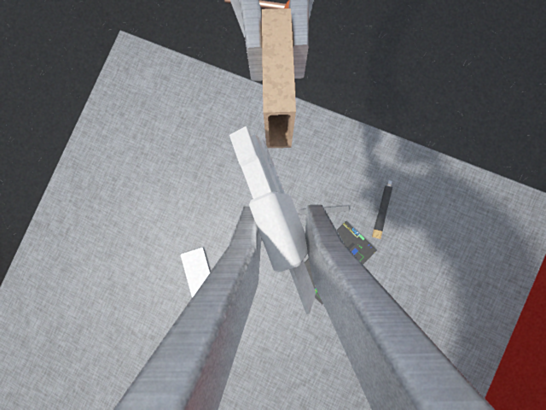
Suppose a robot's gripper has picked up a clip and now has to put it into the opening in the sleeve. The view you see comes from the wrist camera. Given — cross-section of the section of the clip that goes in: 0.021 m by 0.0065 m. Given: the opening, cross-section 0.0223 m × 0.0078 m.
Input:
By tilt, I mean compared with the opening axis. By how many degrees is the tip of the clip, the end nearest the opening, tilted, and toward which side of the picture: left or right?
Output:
20° to the left
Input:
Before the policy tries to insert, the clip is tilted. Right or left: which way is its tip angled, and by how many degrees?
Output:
Left, 20 degrees
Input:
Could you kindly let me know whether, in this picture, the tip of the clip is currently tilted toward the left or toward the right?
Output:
The tip is tilted toward the left.
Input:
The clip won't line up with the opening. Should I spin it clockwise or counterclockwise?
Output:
Spin it 18° clockwise.
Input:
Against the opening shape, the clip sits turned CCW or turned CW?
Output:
CCW
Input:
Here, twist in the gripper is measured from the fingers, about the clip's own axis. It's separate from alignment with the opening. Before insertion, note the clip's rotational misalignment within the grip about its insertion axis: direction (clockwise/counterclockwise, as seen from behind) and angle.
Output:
Counterclockwise, 17°
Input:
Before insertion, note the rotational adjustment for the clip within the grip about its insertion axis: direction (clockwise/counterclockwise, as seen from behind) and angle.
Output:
Clockwise, 17°
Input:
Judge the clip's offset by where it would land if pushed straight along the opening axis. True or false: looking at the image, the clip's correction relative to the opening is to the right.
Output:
True
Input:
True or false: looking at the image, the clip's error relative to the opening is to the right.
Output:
False
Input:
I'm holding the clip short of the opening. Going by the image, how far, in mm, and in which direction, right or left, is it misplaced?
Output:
11.3 mm, left
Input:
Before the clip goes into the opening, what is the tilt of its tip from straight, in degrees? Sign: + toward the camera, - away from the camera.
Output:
+7°
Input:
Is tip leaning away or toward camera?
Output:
toward
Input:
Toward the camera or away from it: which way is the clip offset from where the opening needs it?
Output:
Toward
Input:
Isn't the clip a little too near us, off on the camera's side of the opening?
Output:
Yes
